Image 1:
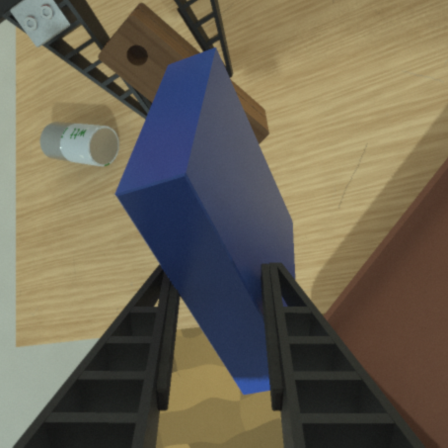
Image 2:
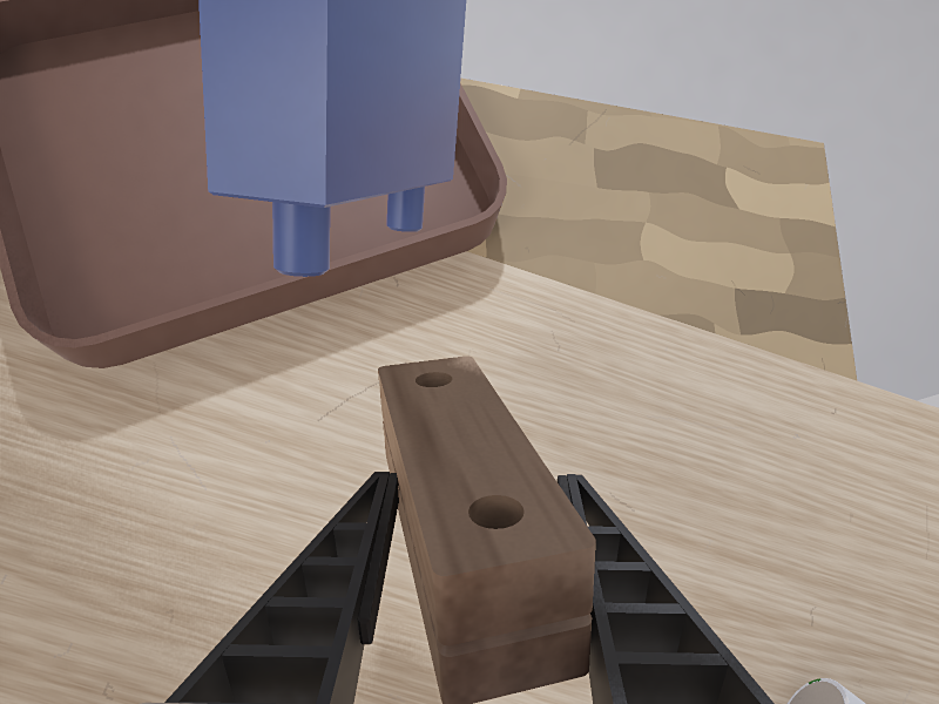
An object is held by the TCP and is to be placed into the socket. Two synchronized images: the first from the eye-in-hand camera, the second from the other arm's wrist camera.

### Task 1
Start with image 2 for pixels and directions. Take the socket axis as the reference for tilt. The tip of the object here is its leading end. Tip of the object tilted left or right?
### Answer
Left

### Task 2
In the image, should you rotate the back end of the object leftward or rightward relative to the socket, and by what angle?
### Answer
Leftward, 7°

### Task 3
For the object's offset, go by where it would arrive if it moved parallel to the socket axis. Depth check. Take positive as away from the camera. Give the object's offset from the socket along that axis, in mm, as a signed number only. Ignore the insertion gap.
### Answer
+12.4

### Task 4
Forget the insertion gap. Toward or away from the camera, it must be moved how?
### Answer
Toward the camera

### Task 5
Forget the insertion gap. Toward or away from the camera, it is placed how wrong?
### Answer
Too far away from the camera

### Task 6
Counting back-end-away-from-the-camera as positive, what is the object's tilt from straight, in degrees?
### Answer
2 degrees

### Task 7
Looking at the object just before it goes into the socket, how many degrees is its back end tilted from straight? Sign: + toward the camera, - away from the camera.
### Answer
-2°

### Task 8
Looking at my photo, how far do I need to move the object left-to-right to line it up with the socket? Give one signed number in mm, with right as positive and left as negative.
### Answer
+14.0 mm

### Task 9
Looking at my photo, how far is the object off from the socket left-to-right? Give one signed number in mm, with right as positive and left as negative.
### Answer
-14.0 mm

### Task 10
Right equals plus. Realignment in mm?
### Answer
14.0 mm
